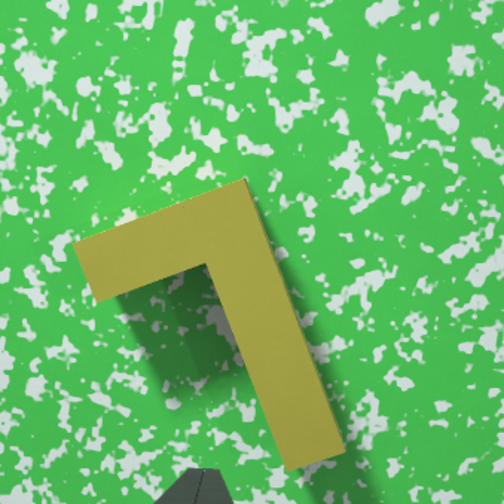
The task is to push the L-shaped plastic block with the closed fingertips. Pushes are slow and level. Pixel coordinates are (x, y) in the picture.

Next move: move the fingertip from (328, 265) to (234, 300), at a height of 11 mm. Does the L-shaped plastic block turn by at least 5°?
No
